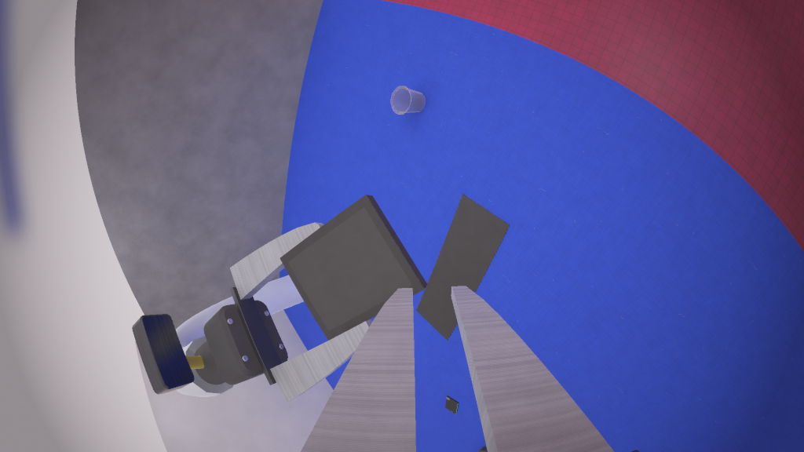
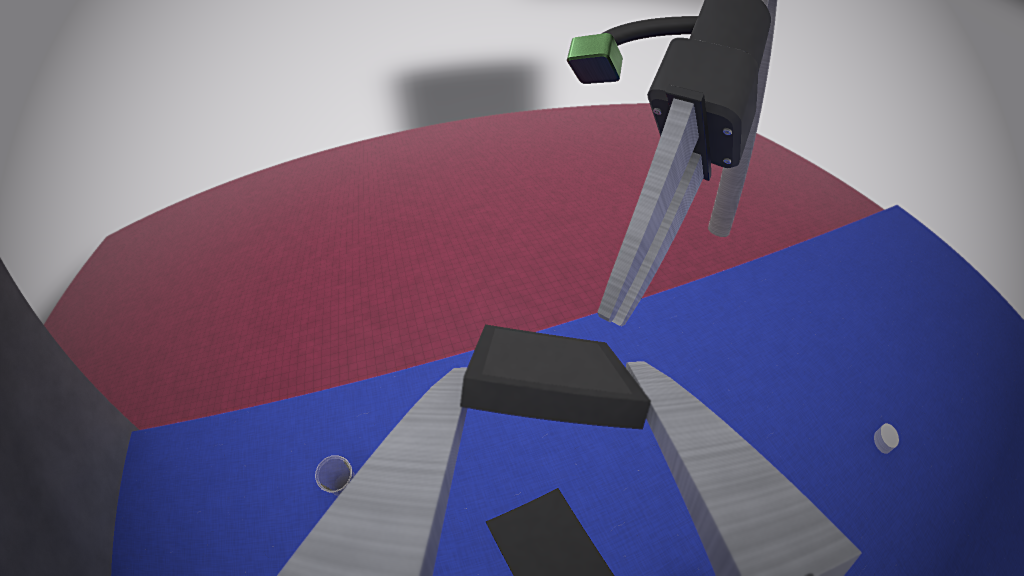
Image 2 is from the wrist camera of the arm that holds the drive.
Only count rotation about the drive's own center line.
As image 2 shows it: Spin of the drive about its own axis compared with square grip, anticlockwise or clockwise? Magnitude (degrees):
Clockwise, 11°

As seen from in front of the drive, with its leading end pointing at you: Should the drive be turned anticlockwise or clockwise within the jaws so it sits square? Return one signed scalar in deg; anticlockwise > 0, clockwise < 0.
-11

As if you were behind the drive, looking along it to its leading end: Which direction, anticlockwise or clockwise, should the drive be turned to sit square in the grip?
Anticlockwise
